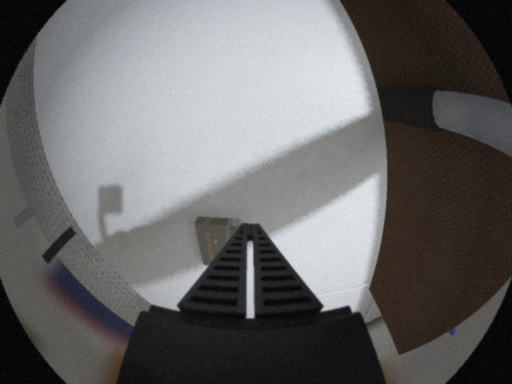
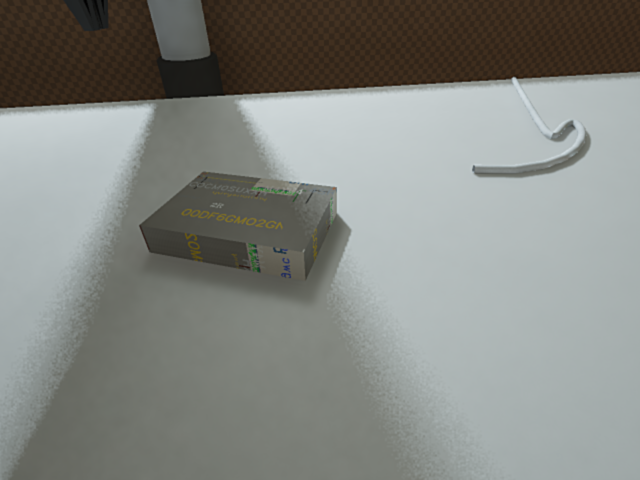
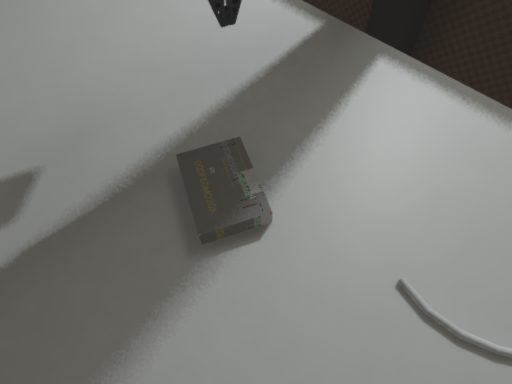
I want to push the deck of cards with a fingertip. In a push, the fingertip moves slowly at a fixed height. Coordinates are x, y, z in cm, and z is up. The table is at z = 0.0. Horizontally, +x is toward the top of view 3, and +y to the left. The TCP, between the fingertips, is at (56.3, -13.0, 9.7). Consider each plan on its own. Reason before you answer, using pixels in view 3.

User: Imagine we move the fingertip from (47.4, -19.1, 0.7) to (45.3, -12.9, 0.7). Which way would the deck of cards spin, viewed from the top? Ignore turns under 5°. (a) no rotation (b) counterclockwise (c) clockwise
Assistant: Center of mass: (222, 186)
Path: (295, 164) to (230, 184)
Looking along the push, its line passes 0.1 cm right of the center of mass.
That leaves almost no lever to turn it.
Answer: a

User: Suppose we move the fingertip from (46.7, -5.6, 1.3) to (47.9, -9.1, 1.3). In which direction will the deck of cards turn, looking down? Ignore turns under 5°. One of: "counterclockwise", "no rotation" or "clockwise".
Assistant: Center of mass: (222, 186)
Path: (153, 169) to (191, 158)
Looking along the push, its line passes 3.9 cm left of the center of mass.
Pushing on the left turns it clockwise.
Answer: clockwise

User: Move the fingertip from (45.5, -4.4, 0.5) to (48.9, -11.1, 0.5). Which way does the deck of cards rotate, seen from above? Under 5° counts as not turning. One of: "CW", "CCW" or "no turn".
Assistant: Center of mass: (222, 186)
Path: (141, 185) to (213, 155)
Looking along the push, its line passes 4.1 cm left of the center of mass.
Pushing on the left turns it clockwise.
Answer: CW

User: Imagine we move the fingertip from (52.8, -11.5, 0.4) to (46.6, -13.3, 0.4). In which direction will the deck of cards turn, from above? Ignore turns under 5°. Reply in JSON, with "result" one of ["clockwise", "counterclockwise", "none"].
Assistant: Center of mass: (222, 186)
Path: (220, 127) to (235, 174)
Looking along the push, its line passes 1.6 cm left of the center of mass.
Pushing on the left turns it clockwise.
Answer: {"result": "clockwise"}

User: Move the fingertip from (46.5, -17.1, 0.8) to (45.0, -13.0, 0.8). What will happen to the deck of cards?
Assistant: Center of mass: (222, 186)
Path: (275, 172) to (231, 185)
Looking along the push, its line passes 0.1 cm left of the center of mass.
That leaves almost no lever to turn it.
Answer: It slides along with almost no turn.
